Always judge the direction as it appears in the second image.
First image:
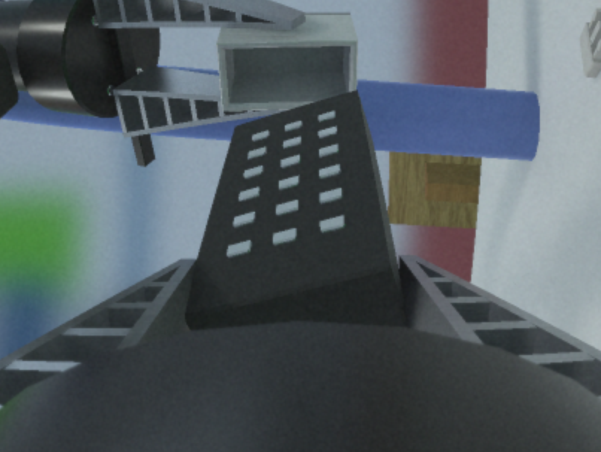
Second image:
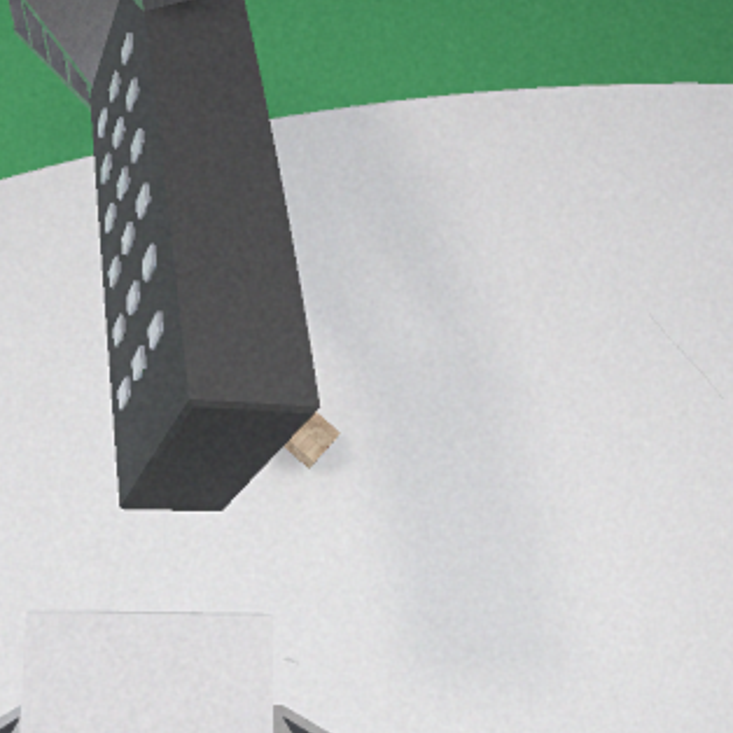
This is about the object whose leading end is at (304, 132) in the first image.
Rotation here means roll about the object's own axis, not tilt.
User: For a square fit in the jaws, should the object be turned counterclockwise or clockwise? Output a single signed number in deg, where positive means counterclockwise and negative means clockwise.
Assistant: 17
